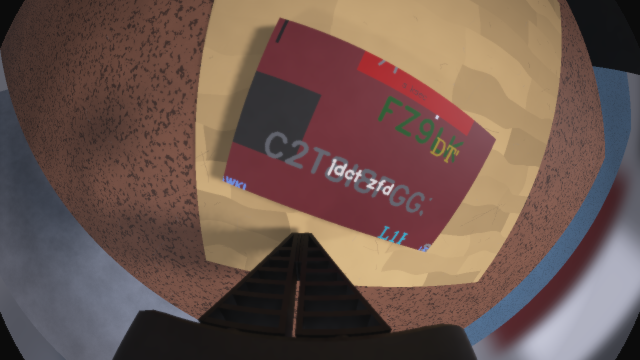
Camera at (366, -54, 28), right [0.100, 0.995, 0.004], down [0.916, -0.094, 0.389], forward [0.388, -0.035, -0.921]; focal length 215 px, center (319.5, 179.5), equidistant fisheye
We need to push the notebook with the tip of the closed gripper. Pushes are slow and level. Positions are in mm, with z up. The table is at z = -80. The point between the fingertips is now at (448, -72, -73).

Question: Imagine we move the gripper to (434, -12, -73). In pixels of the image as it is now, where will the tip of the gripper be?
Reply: (402, 212)

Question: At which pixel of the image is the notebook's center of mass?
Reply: (372, 152)

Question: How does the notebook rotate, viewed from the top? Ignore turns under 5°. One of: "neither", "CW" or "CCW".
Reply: CCW

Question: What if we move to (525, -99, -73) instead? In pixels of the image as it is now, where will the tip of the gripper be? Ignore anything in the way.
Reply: (285, 311)
